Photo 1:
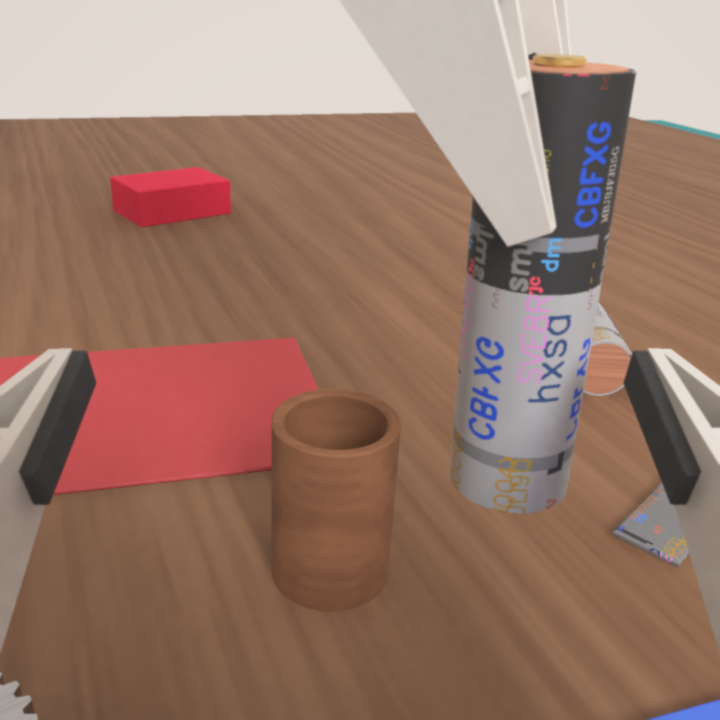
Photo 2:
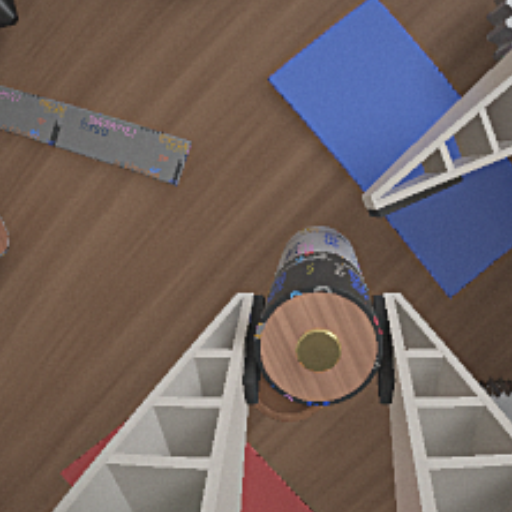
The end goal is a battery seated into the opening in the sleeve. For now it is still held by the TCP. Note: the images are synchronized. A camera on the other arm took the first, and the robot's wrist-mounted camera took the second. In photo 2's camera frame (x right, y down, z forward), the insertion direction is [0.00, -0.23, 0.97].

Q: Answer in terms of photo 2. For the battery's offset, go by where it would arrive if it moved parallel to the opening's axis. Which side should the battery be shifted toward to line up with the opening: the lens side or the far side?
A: the far side
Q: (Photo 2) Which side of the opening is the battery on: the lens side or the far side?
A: the lens side
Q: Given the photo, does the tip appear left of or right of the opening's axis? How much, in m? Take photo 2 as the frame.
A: 0.0061 m right
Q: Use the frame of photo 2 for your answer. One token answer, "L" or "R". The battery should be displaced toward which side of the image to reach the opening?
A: L
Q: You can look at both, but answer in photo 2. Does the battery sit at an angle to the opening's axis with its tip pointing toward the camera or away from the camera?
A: toward
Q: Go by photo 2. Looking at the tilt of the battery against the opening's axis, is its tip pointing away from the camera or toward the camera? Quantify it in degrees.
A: 2 degrees toward
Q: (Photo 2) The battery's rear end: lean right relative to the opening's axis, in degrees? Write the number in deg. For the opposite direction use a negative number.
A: 0
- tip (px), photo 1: [507, 479]
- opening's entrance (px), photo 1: [336, 419]
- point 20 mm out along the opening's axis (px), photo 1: [340, 332]
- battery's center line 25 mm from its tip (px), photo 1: [523, 354]
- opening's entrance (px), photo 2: [287, 383]
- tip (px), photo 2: [318, 262]
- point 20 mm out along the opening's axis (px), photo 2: [284, 410]
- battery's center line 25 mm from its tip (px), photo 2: [318, 283]
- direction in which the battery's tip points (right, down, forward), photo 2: [0.00, -0.27, 0.96]
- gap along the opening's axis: 0.0029 m
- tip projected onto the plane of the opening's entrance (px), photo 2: [318, 260]
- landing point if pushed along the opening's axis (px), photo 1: [505, 492]
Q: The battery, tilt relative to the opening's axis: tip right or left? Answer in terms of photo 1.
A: right
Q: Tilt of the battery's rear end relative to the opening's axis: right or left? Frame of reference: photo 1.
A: left
